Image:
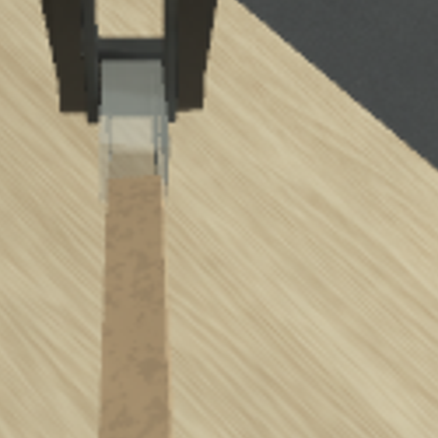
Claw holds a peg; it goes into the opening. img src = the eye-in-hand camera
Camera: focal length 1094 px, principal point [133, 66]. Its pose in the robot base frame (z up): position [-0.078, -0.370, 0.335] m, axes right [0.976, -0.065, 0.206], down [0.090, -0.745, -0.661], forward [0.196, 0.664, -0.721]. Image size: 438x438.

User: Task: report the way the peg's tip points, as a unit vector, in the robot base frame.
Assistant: [0.12, 0.96, -0.26]
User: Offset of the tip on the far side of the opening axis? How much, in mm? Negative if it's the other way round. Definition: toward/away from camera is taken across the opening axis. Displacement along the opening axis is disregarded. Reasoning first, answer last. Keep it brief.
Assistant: Tip at [136, 196], opening at [133, 173]
Gap along the axis ≈ 20.1 mm
Pushed straight in, it lands at [133, 127]
Its miss has a component of 45.7 px towards the camera
Scale that way ≈ 4.83 px/mm
Offset = 45.7 / 4.83 = 9.5 mm
=> -9.5
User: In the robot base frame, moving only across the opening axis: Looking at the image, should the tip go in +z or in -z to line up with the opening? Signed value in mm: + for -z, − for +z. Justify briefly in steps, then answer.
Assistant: Move right ≈ -0.3 mm, along [0.97, -0.03, 0.23]
Move away from the camera ≈ 9.4 mm, along [0.21, -0.33, -0.92]
z: -0.3 × 0.23 + 9.4 × -0.92 = -8.7 mm
=> 8.7
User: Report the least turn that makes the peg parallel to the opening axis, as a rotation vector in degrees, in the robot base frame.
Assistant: [-4, 1, 1]
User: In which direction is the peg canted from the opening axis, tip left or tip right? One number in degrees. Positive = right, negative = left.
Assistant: 2
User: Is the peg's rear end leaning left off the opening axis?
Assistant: yes
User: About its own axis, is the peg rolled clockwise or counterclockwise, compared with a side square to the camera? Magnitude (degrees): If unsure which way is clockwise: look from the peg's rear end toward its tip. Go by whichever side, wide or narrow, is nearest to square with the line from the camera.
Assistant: counterclockwise, 6°
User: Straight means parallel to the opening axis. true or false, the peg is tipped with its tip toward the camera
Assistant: true
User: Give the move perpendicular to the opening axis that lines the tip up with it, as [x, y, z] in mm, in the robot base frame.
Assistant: [1.7, -3.1, -8.8]
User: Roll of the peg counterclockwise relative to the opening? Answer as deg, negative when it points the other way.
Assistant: 9
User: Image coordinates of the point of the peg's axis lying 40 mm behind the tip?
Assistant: [137, 401]
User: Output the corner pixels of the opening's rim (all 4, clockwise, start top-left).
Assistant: [109, 152], [160, 153], [157, 194], [108, 193]
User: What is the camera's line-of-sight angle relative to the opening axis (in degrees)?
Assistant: 35°
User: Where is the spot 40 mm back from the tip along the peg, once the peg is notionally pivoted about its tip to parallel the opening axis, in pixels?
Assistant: [145, 387]
